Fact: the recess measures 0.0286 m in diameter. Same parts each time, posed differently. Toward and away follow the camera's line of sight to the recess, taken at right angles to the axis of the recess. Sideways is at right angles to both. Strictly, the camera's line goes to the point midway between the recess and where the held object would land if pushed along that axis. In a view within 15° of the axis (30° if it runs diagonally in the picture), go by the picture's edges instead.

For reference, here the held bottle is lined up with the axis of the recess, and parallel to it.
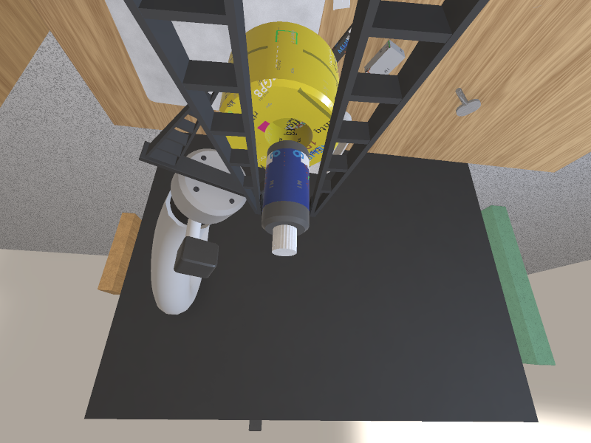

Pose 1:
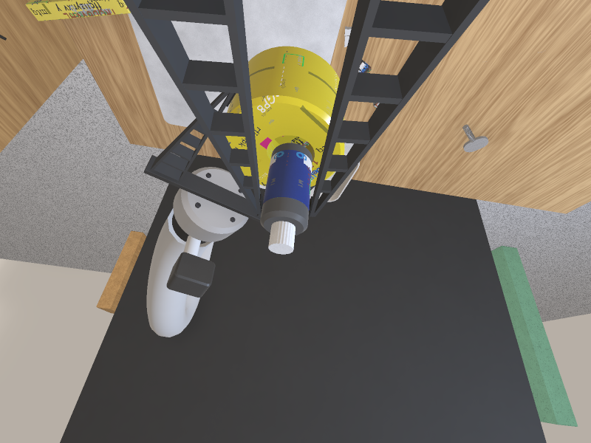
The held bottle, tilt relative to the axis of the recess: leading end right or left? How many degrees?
0°

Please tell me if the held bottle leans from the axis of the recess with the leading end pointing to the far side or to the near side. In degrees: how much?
0°

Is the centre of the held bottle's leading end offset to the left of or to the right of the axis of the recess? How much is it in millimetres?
right, 1.0 mm

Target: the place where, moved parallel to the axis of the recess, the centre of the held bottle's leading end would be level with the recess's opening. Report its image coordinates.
(292, 154)

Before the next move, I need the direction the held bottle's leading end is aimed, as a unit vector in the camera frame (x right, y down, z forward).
[0.08, -0.85, 0.51]

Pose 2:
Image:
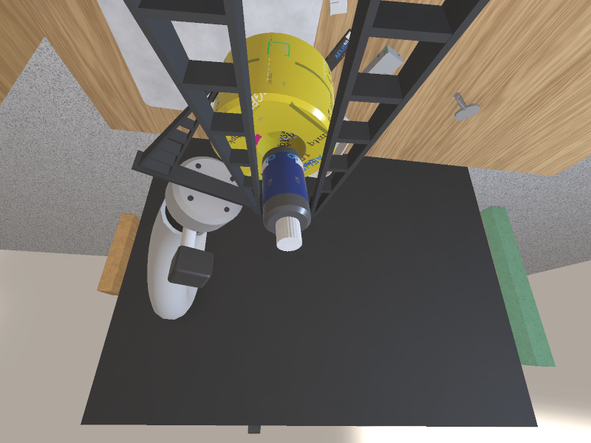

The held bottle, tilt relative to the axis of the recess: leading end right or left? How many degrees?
left, 5°

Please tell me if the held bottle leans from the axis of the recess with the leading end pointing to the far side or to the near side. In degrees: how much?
far side, 14°

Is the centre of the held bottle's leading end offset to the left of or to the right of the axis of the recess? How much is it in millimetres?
right, 0.3 mm

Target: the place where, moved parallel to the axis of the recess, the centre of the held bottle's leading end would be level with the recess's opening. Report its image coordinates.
(282, 157)

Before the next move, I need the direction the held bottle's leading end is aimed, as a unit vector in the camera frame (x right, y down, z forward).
[-0.09, -0.78, 0.61]

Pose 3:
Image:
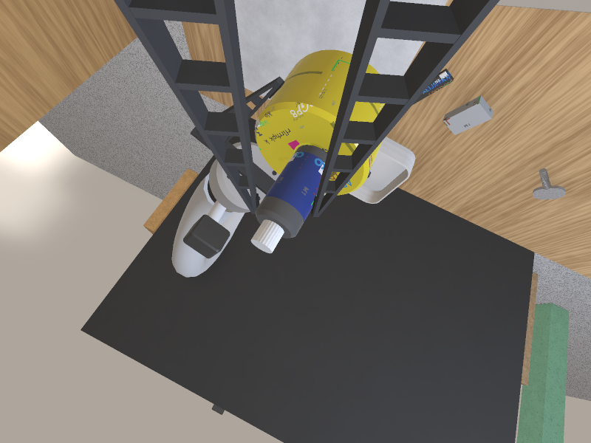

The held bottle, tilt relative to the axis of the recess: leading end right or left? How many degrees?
right, 3°

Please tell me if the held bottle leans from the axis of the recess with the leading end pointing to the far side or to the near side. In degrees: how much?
near side, 1°

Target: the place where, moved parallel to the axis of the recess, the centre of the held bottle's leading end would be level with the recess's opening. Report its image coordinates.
(317, 156)

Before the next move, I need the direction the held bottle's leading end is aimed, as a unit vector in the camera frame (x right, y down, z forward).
[0.47, -0.79, 0.39]

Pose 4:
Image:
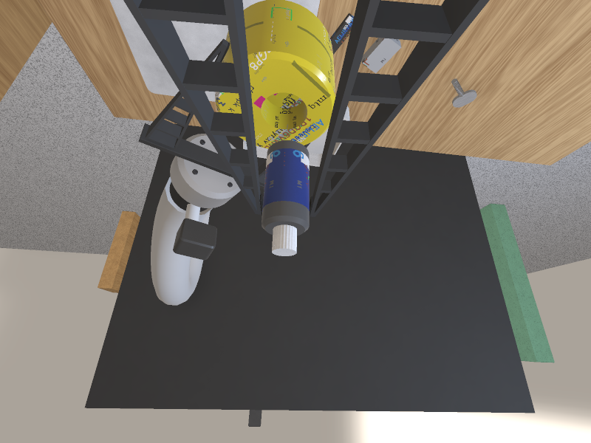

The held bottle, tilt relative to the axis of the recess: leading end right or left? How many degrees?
0°

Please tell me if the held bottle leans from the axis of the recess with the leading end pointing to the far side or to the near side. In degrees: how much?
0°

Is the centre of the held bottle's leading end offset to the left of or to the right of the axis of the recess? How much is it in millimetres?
right, 3.4 mm

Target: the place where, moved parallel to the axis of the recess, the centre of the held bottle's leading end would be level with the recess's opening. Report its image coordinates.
(289, 115)

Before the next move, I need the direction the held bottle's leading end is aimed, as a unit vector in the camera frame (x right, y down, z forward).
[0.02, -0.91, 0.42]

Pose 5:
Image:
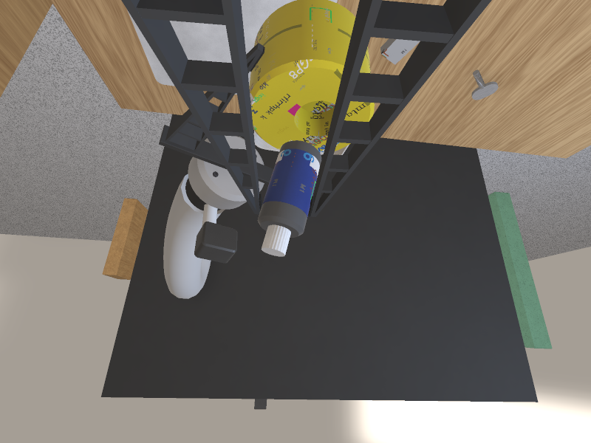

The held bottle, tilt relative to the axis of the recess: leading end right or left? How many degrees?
right, 12°

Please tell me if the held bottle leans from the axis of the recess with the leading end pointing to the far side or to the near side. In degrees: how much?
far side, 1°

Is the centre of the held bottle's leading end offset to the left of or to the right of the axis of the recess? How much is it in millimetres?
left, 9.8 mm

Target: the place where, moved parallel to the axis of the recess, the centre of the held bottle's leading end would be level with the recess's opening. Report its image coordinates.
(302, 124)

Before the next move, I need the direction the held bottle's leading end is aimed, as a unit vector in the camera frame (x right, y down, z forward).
[0.24, -0.90, 0.38]

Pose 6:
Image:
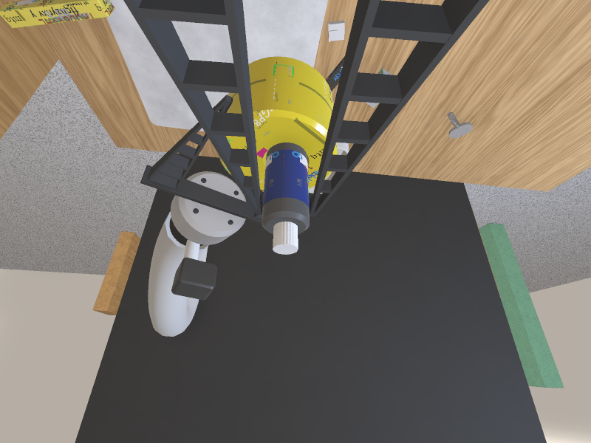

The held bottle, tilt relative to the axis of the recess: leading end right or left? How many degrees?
left, 1°

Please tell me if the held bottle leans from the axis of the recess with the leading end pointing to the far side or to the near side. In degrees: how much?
far side, 2°

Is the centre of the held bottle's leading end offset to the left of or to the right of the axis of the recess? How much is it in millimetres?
right, 0.3 mm

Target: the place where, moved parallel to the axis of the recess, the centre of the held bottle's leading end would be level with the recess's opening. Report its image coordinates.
(286, 153)

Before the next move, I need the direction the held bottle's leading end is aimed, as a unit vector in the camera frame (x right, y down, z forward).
[0.00, -0.86, 0.51]

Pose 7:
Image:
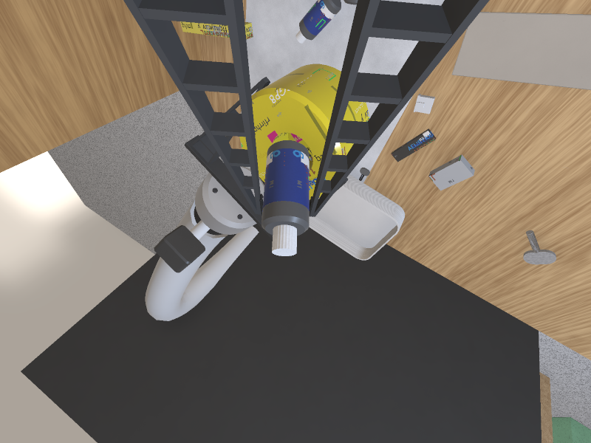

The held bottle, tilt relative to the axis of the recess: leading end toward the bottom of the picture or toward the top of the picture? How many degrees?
up, 34°

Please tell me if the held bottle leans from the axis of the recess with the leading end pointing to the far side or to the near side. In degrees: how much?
far side, 2°

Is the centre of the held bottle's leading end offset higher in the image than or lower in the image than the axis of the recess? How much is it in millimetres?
higher, 2.8 mm

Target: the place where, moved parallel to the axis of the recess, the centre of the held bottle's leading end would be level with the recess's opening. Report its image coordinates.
(293, 147)

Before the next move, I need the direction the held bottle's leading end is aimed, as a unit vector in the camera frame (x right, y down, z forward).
[0.02, -0.91, 0.42]
